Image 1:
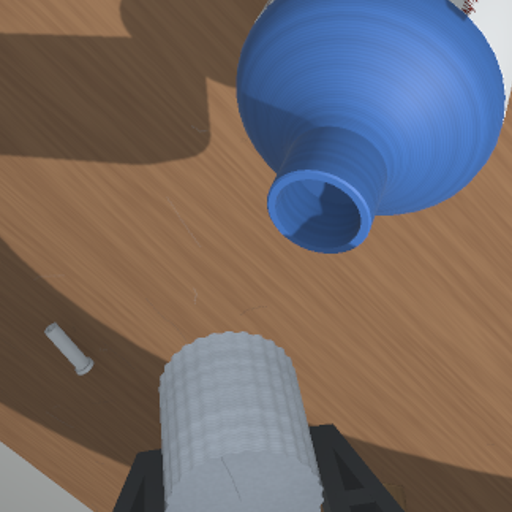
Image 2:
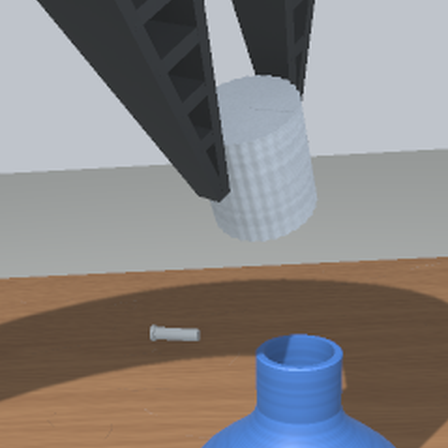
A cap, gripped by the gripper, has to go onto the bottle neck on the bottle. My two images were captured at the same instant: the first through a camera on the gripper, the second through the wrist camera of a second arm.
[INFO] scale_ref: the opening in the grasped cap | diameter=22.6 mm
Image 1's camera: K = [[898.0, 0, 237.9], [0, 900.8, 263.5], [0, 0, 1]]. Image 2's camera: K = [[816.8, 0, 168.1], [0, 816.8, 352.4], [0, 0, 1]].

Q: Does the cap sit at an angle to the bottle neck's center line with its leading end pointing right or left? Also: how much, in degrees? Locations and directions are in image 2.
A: 9° right
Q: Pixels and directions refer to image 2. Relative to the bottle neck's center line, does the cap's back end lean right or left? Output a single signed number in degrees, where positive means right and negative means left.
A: -9
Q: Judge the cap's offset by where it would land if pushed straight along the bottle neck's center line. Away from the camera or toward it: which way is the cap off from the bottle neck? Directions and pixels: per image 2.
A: away
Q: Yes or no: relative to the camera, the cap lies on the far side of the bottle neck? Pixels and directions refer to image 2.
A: Yes
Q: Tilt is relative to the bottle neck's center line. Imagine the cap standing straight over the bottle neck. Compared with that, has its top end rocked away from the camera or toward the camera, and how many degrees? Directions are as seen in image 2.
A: Toward the camera, 26 degrees.
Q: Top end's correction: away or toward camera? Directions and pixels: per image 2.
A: away
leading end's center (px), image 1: (227, 384)
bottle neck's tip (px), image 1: (317, 214)
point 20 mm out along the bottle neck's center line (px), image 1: (288, 284)
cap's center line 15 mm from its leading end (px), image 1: (236, 442)
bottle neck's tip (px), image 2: (298, 350)
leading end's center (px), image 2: (265, 205)
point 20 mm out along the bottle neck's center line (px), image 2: (299, 275)
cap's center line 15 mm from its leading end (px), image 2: (254, 158)
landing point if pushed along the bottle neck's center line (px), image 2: (267, 324)
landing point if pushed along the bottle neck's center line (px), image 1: (279, 268)
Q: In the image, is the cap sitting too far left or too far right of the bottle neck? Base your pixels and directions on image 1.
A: Left
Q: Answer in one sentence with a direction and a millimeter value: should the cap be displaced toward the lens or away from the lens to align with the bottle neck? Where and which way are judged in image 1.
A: It should be displaced 19.0 mm toward the lens.
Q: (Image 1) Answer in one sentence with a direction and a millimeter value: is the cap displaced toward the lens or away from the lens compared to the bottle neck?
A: It is displaced 19.0 mm away from the lens.
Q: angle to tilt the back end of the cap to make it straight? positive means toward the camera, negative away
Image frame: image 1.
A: -17°
